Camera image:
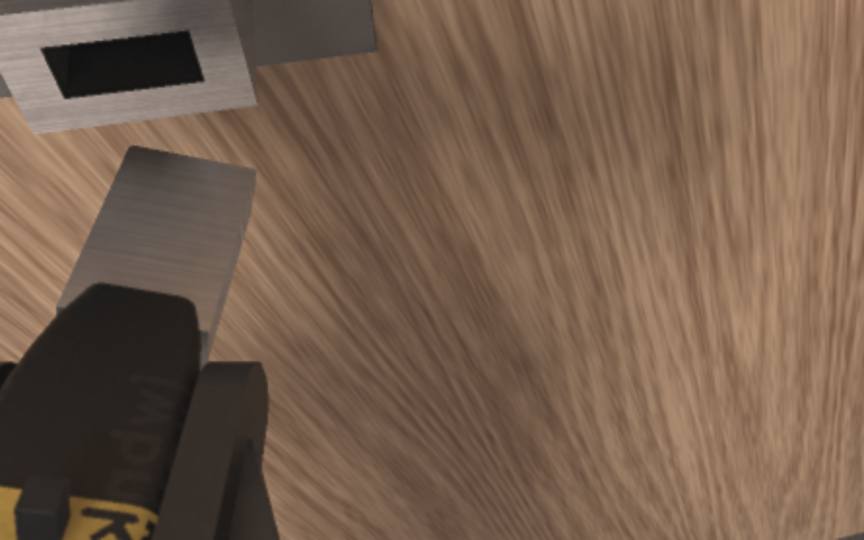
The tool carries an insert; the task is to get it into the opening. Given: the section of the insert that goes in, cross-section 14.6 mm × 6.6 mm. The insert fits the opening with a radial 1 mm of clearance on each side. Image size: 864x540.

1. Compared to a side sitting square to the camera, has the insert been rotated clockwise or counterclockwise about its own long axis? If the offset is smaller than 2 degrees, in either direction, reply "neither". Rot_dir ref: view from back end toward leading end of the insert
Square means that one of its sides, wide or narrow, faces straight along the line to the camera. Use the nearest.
counterclockwise
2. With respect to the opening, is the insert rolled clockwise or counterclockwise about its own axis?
clockwise
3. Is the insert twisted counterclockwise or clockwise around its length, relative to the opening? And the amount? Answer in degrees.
clockwise, 15 degrees
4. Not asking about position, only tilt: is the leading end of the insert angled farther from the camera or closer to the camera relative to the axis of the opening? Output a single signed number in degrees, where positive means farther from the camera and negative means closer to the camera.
7
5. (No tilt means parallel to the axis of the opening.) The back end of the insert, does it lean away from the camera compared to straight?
No
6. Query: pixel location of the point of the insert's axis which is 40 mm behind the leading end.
x=84, y=470
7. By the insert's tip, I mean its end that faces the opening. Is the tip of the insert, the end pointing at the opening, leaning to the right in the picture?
Yes
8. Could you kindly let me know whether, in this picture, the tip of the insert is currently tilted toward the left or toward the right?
The tip is tilted toward the right.
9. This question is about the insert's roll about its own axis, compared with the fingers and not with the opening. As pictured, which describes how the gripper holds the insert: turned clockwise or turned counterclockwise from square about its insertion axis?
It's held turned clockwise from square.
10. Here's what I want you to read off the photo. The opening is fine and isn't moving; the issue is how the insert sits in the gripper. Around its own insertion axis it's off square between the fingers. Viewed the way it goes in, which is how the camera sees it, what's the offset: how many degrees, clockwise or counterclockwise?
15 degrees clockwise
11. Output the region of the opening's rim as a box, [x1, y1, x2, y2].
[39, 30, 205, 99]
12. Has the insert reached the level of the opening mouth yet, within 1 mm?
no
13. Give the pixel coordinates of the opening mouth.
x=125, y=65
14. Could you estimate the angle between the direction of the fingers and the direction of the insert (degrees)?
8 degrees
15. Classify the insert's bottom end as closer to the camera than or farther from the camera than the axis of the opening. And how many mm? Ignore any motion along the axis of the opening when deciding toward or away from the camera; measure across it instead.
farther, 6.4 mm
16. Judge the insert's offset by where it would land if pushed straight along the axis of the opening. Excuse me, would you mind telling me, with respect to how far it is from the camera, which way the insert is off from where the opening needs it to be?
Too far from the camera
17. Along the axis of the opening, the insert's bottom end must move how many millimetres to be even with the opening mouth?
11.4 mm
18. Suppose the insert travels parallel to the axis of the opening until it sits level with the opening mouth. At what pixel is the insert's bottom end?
x=193, y=106
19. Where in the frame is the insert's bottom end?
x=193, y=176
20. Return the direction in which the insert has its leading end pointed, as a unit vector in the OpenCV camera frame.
[0.00, -0.65, 0.76]
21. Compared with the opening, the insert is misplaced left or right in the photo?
Right
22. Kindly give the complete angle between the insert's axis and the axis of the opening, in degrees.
15 degrees
